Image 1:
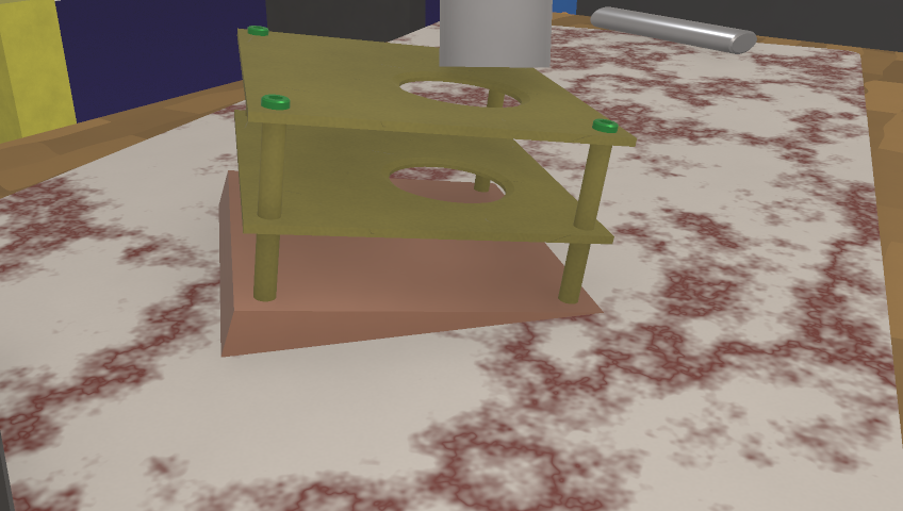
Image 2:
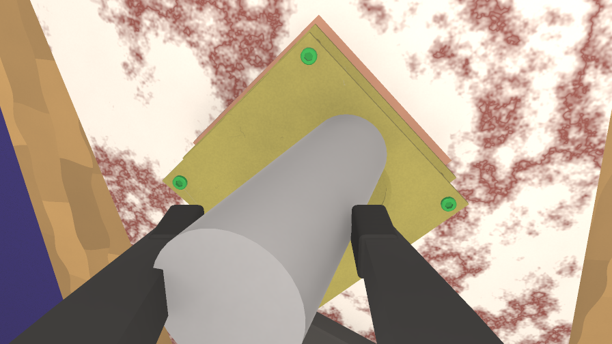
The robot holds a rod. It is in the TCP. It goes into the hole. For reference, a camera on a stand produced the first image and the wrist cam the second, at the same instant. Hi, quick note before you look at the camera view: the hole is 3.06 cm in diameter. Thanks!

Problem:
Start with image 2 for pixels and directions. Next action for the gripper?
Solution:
Tilt the rod's back end 12° right and 6° away from the camera, pivoting on its tip. Shift the rod 18 mm away from the camera. Then slide it straight in.
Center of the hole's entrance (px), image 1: (461, 88)
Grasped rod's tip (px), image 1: (494, 67)
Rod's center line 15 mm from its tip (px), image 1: (495, 7)
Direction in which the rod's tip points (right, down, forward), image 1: [-0.01, 0.98, 0.22]
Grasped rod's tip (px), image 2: (347, 153)
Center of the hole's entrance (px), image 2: (346, 191)
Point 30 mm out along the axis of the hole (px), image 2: (345, 233)
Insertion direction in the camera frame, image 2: [0.10, -0.42, 0.90]
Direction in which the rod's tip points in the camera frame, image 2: [0.30, -0.30, 0.91]
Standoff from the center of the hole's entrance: 3 mm
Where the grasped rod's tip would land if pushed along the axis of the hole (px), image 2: (347, 149)
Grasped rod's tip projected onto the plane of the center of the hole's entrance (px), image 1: (492, 80)

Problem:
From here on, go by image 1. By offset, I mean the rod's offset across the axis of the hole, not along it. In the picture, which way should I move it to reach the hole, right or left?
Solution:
left

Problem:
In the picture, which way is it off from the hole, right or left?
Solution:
right

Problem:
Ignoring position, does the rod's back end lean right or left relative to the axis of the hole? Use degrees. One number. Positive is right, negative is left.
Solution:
-8

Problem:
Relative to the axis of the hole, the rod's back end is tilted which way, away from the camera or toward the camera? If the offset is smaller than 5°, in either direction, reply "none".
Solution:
Away

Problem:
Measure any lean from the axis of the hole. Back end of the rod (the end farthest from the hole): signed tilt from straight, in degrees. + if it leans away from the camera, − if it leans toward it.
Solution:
11°
